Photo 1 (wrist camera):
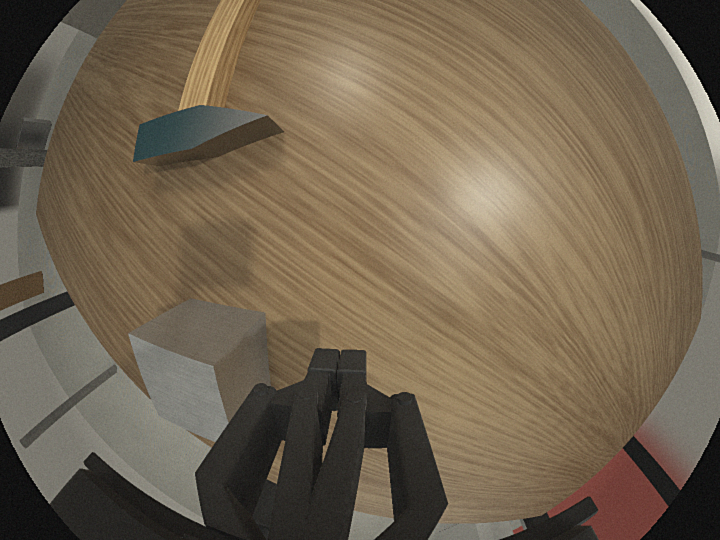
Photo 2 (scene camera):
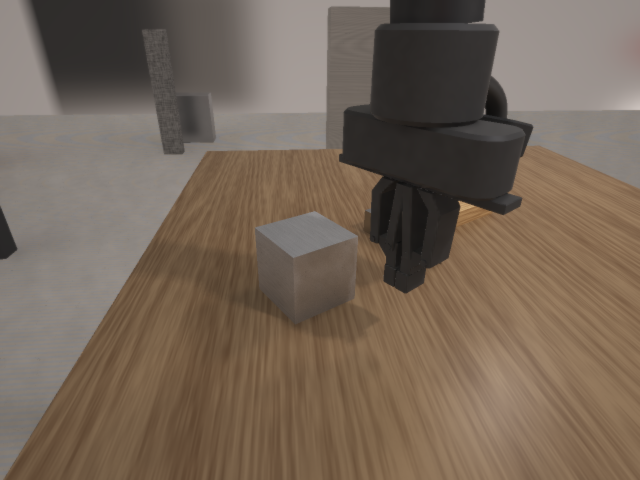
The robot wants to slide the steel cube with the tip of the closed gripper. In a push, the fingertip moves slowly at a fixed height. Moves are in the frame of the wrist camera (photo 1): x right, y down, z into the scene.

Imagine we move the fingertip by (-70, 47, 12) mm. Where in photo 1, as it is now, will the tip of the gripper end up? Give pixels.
(229, 420)

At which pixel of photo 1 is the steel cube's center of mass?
(206, 367)

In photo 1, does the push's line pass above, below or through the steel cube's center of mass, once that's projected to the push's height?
Below it

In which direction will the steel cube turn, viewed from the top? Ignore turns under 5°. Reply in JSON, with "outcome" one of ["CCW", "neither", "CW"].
{"outcome": "CW"}

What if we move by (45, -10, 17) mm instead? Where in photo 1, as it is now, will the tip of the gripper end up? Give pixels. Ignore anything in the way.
(433, 336)

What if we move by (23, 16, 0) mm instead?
(392, 399)
